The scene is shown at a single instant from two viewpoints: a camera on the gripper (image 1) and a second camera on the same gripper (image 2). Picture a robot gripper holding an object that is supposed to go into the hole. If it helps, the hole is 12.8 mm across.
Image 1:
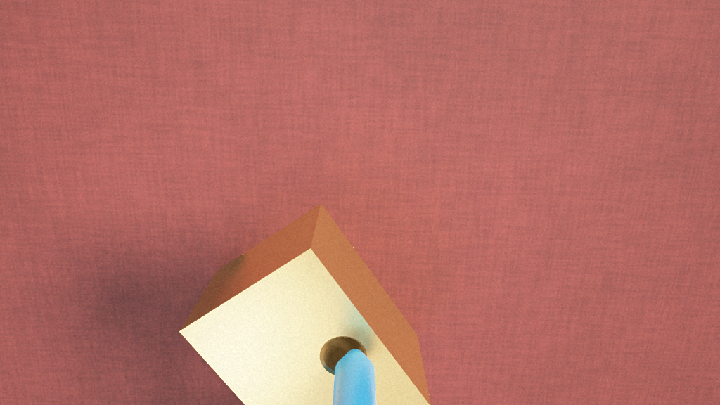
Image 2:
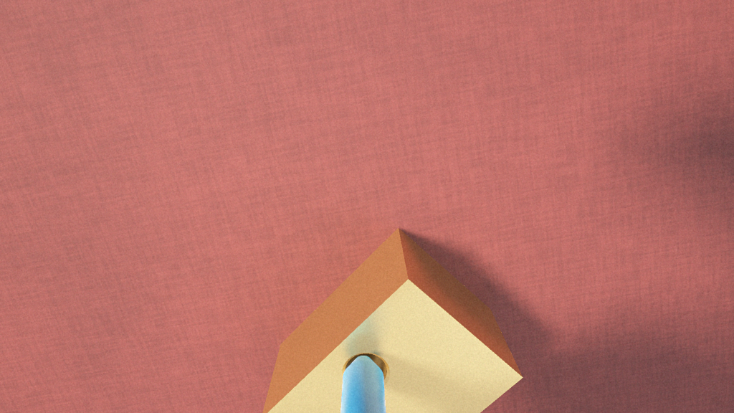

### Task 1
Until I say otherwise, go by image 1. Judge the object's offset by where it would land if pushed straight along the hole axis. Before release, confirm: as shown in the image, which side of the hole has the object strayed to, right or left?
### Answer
Right
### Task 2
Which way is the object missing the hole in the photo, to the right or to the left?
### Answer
It's missing it to the right.
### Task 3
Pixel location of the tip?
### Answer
[355, 357]
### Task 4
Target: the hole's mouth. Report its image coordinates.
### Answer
[343, 356]
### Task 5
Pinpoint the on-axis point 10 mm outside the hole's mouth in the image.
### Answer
[342, 377]
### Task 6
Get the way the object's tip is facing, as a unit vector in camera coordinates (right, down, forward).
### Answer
[0.01, -0.31, 0.95]
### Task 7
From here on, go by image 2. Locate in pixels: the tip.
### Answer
[363, 363]
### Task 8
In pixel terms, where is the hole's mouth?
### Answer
[365, 373]
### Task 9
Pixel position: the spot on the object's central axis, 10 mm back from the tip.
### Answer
[363, 385]
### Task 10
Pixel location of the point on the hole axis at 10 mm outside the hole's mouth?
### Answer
[366, 395]
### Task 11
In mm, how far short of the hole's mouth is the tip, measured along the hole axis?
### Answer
0 mm
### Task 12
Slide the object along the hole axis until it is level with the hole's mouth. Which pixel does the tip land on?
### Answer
[363, 363]
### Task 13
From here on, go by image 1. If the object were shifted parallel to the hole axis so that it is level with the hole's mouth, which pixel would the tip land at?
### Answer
[355, 356]
